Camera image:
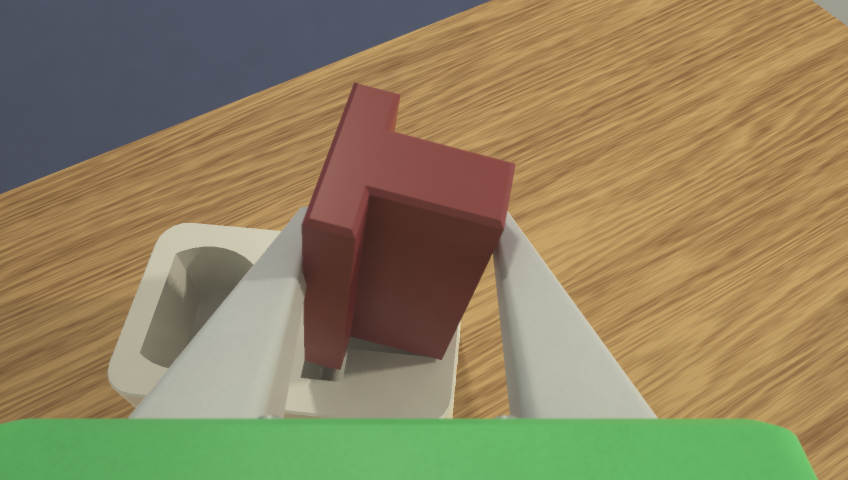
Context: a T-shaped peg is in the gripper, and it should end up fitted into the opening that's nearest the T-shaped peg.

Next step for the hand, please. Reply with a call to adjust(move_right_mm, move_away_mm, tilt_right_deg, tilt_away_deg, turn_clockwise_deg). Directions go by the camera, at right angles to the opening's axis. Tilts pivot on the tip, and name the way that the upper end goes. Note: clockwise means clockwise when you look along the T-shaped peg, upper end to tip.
adjust(-2.2, 0.9, -8, 4, -6)
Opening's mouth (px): (378, 322)
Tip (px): (385, 319)
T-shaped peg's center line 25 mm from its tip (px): (393, 283)
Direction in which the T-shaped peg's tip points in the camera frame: [-0.14, 0.50, 0.85]
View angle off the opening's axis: 26°
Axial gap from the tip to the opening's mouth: 3.2 mm
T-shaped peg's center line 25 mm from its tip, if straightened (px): (379, 280)
